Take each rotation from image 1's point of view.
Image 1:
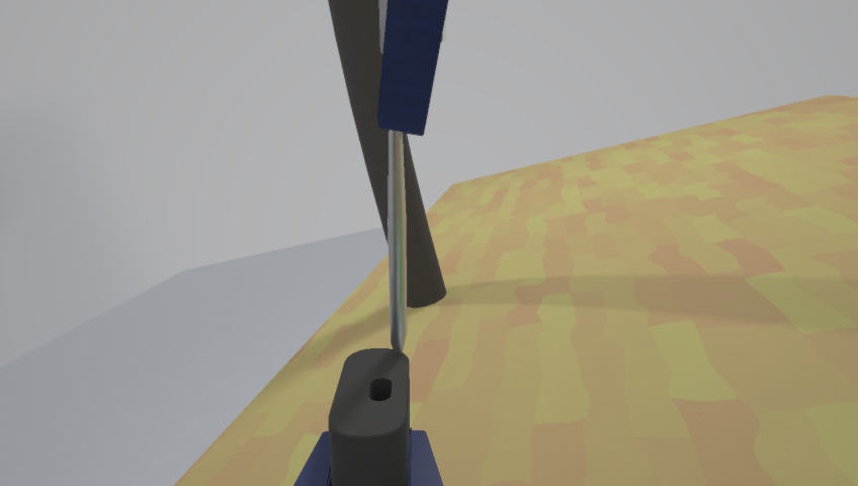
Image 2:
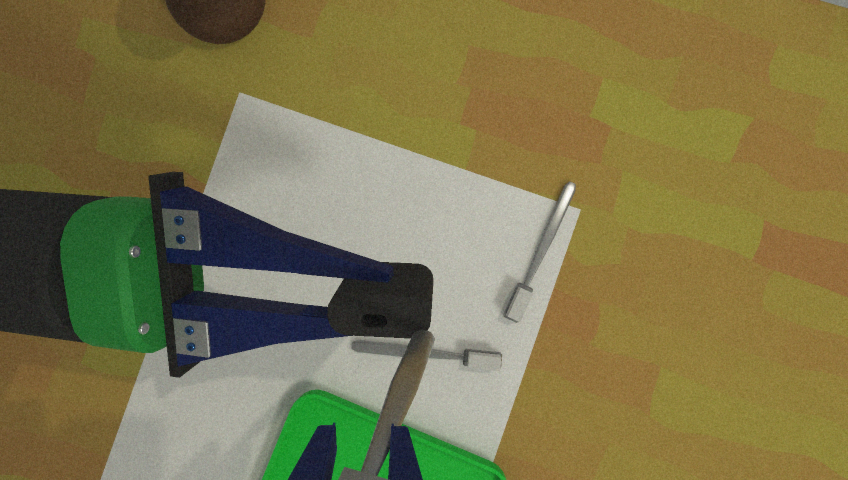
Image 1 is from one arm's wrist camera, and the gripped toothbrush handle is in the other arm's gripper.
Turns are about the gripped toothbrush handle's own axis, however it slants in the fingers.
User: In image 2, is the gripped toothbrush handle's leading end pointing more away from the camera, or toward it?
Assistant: away
